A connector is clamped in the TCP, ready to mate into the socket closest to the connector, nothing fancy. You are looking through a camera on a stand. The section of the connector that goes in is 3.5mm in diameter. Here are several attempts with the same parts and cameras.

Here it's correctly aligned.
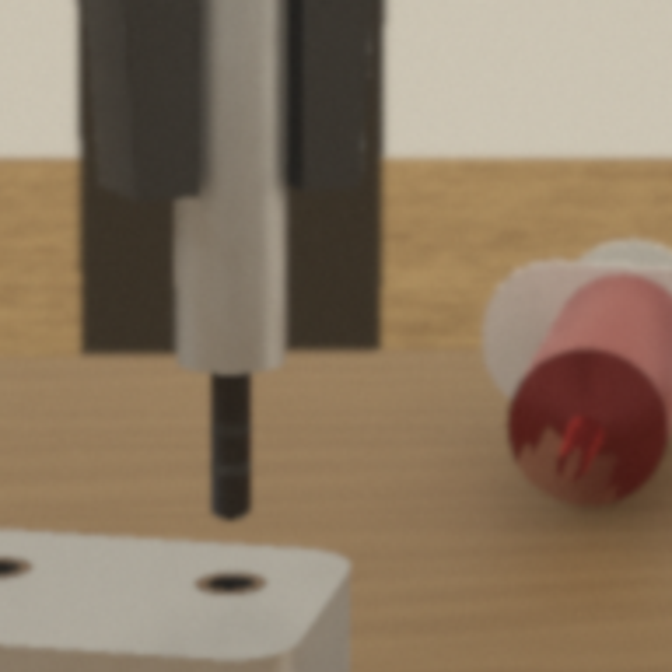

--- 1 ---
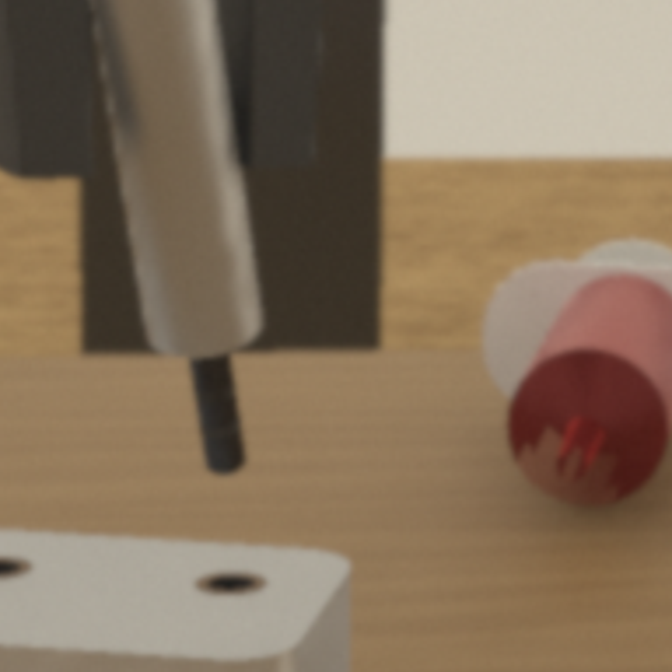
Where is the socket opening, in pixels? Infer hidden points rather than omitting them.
(230,583)

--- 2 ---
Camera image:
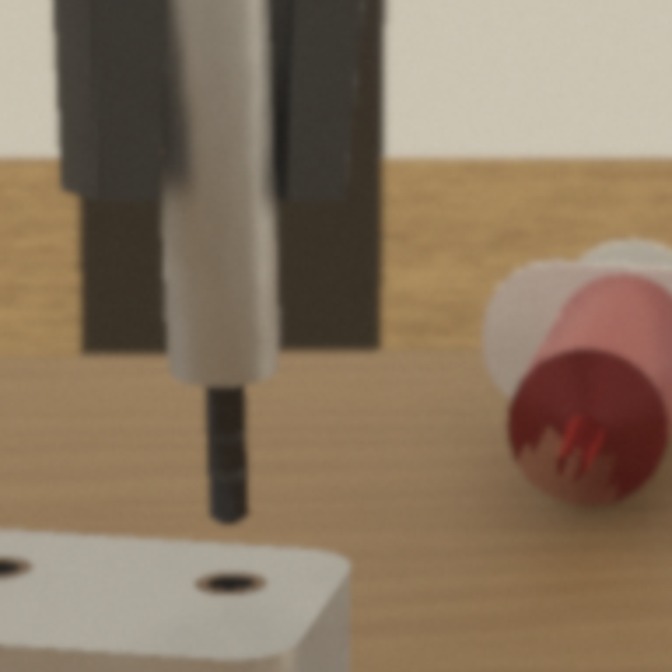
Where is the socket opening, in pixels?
(230,583)

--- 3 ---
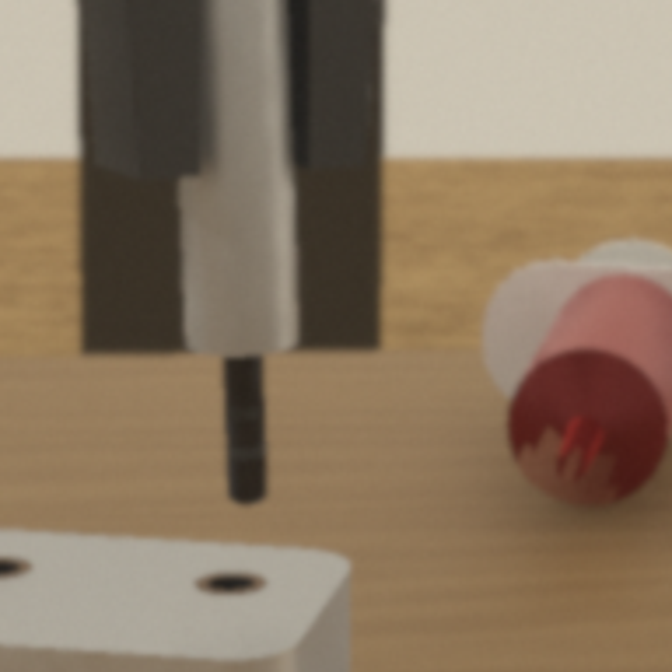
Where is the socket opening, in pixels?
(230,583)
